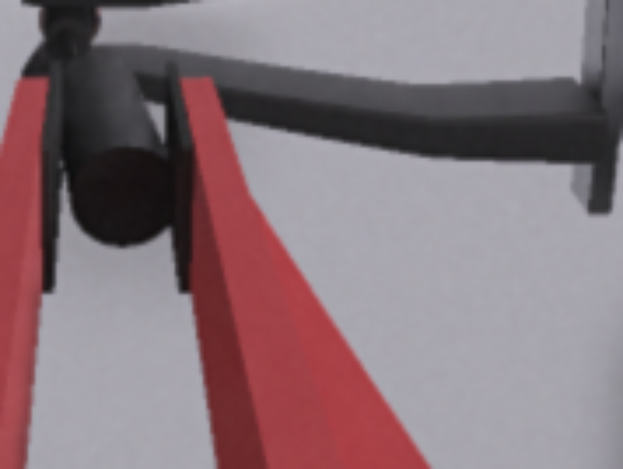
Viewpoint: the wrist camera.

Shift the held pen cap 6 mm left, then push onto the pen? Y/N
No. Tilt the held pen cap's tail end 5° left, pivoting on its leading end. Then make that move, and guide it straight on.
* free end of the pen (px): (66, 55)
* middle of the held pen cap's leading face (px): (94, 93)
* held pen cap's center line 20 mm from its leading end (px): (105, 130)
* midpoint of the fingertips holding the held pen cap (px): (113, 125)
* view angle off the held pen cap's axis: 18°
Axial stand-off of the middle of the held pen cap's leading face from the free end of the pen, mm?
Unclear from this far: probably 11 to 34 mm. A closer look would help.
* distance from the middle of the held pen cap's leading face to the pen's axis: 6 mm
